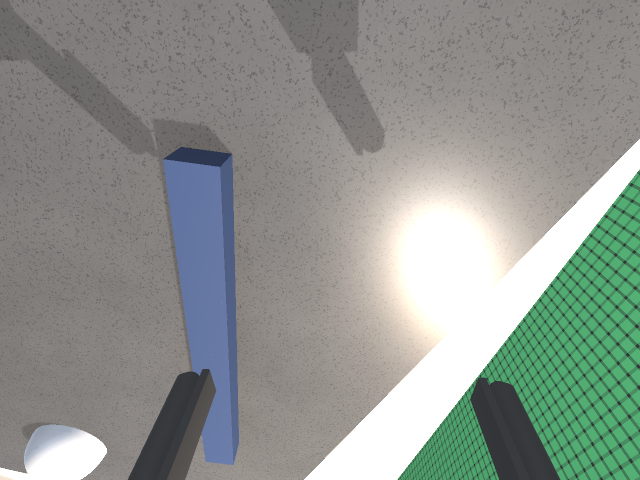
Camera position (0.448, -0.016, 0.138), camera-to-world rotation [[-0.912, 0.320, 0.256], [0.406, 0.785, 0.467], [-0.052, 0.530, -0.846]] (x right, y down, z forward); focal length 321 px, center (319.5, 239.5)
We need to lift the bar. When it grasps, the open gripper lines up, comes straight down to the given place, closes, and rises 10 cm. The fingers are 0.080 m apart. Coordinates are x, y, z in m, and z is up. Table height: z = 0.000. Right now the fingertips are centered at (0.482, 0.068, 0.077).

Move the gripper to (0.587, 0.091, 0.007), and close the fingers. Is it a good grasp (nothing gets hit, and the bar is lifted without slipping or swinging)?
Yes

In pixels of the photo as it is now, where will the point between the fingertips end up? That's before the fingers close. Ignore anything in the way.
(193, 336)
